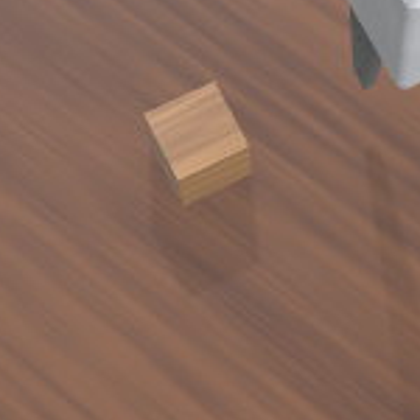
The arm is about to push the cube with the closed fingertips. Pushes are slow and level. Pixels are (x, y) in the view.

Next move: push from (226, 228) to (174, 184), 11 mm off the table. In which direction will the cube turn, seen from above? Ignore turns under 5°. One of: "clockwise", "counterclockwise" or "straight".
clockwise
